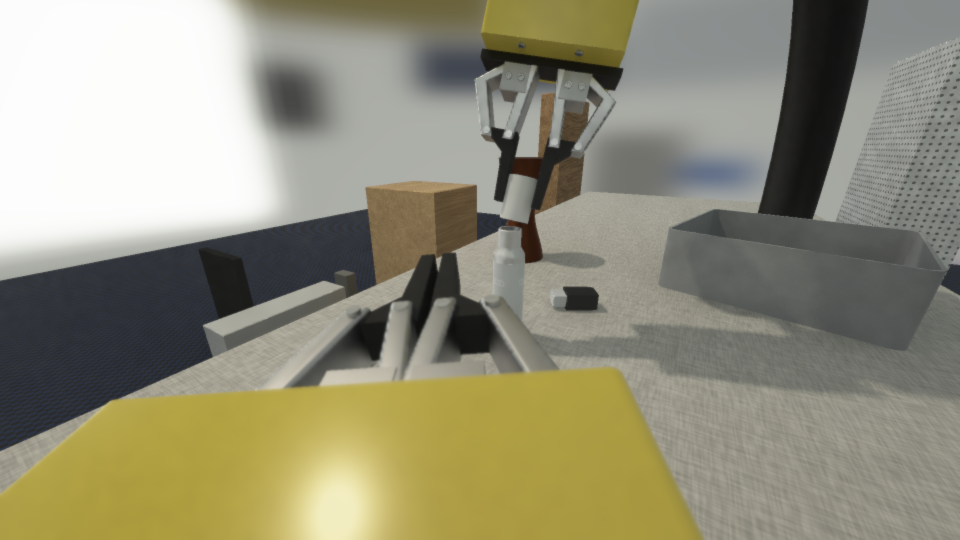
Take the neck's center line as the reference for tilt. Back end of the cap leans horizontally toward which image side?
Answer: Right

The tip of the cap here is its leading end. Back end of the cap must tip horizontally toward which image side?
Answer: Left

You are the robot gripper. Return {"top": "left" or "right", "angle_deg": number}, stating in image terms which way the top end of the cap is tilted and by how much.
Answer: {"top": "right", "angle_deg": 11}

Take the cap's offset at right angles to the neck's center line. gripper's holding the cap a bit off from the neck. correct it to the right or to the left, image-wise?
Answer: to the left

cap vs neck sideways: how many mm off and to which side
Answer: 2.3 mm, right

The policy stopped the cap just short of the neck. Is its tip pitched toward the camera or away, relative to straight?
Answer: Its tip is pitched toward the camera.
